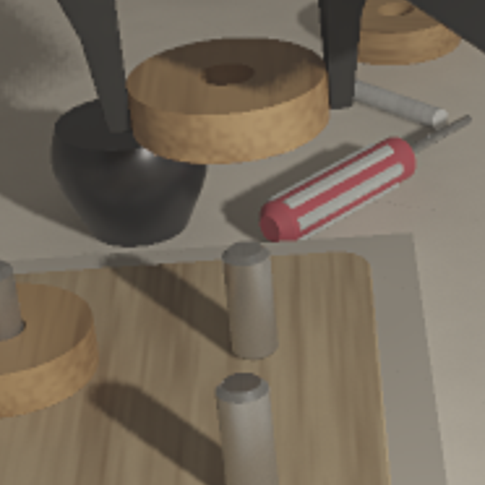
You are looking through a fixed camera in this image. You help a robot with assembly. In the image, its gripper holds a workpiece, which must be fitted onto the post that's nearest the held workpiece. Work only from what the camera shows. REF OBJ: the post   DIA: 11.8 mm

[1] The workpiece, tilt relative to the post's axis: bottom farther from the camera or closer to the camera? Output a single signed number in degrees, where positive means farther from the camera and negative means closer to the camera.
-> 0.0
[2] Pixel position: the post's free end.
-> (245, 248)
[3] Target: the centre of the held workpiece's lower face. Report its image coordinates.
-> (231, 122)
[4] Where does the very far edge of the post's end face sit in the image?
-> (244, 240)
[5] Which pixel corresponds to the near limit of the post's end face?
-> (245, 256)
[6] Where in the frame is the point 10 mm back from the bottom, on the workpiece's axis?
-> (227, 82)
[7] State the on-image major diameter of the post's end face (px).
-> 35 px
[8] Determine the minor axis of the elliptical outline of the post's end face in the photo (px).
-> 16 px
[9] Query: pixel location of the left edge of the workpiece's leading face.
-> (132, 131)
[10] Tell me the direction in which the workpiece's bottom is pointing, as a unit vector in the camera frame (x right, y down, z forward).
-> [0.04, 0.85, 0.53]
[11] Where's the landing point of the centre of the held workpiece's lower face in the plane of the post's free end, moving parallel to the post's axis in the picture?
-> (245, 248)
